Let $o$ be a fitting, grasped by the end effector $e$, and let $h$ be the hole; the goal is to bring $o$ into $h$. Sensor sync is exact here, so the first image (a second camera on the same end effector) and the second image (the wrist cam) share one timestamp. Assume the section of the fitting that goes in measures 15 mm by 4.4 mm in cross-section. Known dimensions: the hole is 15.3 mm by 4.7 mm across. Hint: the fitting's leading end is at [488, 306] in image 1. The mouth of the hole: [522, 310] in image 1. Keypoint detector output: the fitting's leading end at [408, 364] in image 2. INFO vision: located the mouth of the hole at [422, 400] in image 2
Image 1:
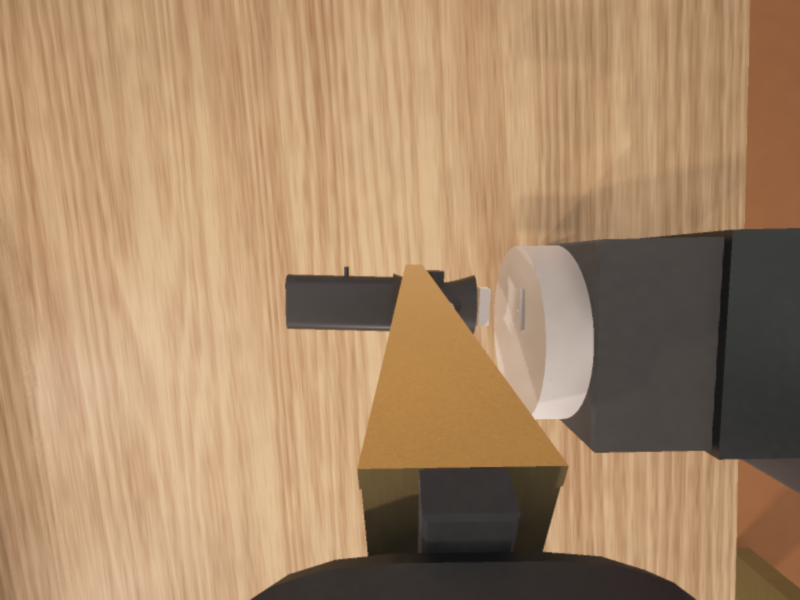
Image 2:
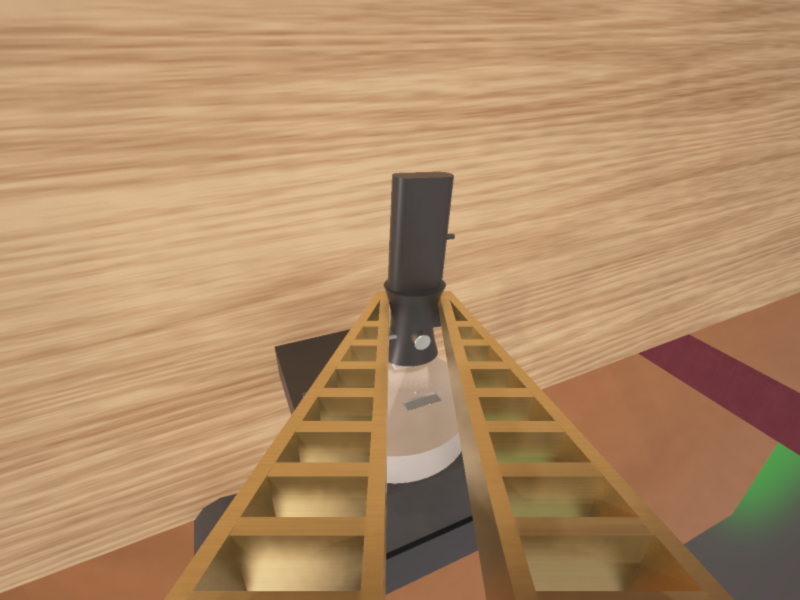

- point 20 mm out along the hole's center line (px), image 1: [467, 311]
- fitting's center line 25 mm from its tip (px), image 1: [426, 305]
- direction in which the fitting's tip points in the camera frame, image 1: [1.00, 0.02, 0.00]
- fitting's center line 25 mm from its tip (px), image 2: [412, 314]
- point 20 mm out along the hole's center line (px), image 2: [424, 362]
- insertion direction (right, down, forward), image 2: [0.00, 0.87, 0.50]
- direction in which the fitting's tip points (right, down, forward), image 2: [-0.04, 0.88, 0.48]
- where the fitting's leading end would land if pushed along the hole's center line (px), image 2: [408, 380]
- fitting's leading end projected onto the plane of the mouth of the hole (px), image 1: [511, 306]
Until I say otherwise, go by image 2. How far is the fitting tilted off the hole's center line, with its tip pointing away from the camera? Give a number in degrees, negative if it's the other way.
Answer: -1
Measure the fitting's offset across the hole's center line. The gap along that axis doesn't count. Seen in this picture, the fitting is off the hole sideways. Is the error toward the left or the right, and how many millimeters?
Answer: Toward the left, 6.4 mm
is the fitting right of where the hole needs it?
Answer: no
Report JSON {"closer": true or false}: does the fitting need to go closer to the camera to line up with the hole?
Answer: {"closer": true}
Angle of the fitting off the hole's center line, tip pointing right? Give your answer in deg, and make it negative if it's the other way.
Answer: -2
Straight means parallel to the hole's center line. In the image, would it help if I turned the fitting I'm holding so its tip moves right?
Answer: Yes
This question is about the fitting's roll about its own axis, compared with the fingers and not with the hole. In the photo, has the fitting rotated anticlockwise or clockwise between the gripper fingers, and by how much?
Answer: It has rotated 20° anticlockwise between the fingers.
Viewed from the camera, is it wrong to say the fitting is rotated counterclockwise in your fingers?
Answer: No
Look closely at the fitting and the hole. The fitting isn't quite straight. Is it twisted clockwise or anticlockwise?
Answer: clockwise
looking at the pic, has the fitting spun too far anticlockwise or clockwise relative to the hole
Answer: clockwise
